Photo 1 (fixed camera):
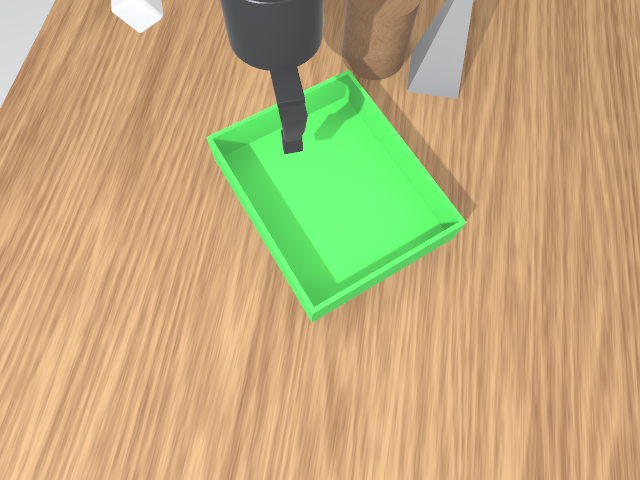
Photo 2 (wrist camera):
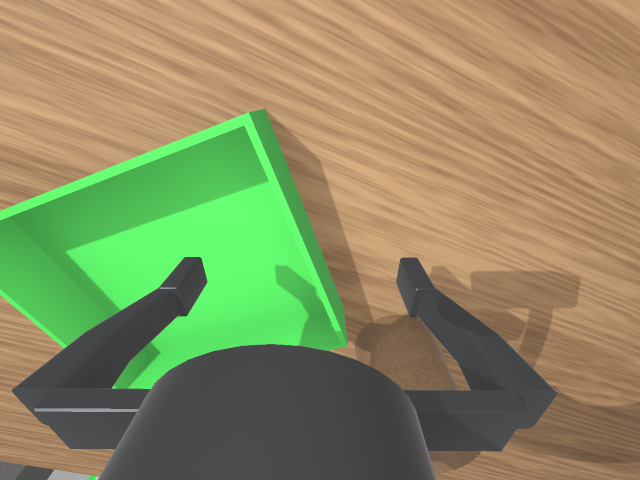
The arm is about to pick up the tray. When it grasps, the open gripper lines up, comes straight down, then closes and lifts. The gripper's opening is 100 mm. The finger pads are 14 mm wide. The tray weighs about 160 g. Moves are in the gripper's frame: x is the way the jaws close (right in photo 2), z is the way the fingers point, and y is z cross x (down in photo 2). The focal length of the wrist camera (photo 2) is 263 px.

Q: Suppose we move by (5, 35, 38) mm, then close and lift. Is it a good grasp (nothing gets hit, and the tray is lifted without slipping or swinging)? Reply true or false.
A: true

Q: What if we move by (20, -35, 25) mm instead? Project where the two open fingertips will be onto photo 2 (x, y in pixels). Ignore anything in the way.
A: (246, 189) and (433, 189)

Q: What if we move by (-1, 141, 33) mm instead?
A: (251, 379) and (363, 379)

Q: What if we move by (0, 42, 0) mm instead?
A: (219, 328) and (387, 328)

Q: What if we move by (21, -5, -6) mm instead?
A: (241, 269) and (444, 269)

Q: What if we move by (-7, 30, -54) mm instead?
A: (150, 412) and (403, 414)

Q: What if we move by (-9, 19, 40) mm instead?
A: (220, 258) and (366, 259)

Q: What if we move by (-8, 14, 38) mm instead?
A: (219, 253) and (369, 254)

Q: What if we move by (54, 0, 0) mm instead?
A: (308, 270) and (501, 271)
